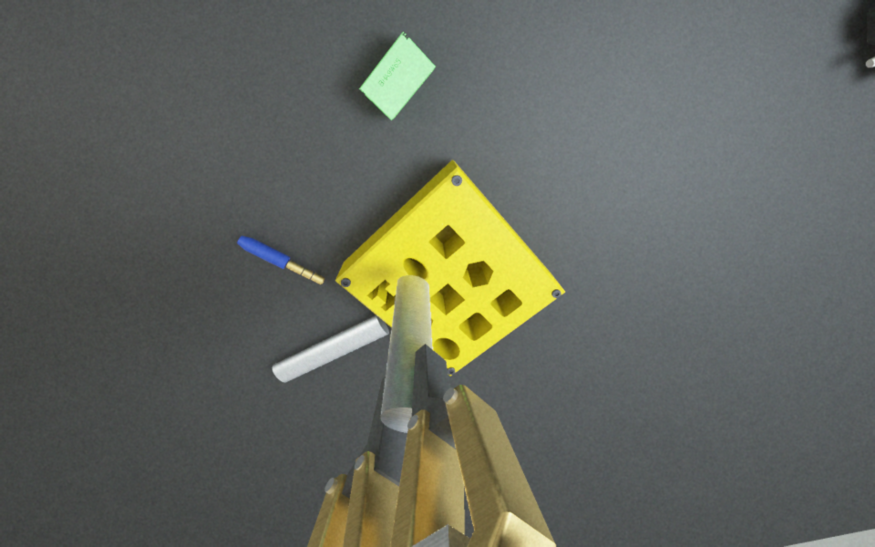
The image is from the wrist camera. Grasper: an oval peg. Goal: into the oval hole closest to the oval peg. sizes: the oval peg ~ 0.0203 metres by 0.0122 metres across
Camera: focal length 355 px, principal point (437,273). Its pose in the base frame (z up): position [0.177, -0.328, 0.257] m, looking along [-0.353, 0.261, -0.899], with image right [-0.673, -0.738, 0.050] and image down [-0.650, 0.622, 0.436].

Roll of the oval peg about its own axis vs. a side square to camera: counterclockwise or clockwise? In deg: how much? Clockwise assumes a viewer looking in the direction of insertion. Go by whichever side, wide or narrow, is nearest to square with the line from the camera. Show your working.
Across its tip, its midline runs from (397,280) to (428,288)
Square to the camera, that would run from (397,284) to (429,285)
So it's rolled about 13° clockwise
=> 13° clockwise

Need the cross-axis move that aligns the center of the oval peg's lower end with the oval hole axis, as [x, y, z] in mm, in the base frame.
[-2.4, 0.8, 0.0]

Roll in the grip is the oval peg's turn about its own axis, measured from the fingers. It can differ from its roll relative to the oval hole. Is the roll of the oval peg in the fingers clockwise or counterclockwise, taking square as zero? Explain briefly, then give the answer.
Across its tip, its midline runs from (397,280) to (428,288)
Square in the fingers, that would run from (401,274) to (424,294)
So it's rolled about 30° counterclockwise
=> counterclockwise

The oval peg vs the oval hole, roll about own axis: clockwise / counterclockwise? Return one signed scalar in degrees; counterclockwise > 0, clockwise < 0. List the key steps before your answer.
Across its tip, its midline runs from (397,280) to (428,288)
Matched to the oval hole, that would run from (401,274) to (424,294)
So it's rolled about 31° counterclockwise
=> +31

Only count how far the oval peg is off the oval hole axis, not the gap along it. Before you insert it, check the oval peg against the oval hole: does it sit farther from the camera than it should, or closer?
Closer

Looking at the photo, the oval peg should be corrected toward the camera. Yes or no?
No

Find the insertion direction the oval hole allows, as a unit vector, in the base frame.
[0.00, 0.00, -1.00]

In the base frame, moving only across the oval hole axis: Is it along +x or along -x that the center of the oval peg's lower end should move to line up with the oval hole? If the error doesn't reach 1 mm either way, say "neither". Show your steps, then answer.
Move right ≈ 1.2 mm, along [-0.71, -0.71, 0.00]
Move to the far side ≈ 2.3 mm, along [-0.71, 0.71, 0.00]
x: 1.2 × -0.71 + 2.3 × -0.71 = -2.5 mm
=> -x

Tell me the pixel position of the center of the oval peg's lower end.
(413,284)

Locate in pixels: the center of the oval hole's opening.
(415,270)

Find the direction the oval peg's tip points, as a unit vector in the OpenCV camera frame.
[-0.05, -0.43, 0.90]

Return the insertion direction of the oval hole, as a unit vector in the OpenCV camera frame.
[-0.05, -0.44, 0.90]

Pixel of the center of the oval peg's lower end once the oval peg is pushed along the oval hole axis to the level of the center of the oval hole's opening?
(413,267)
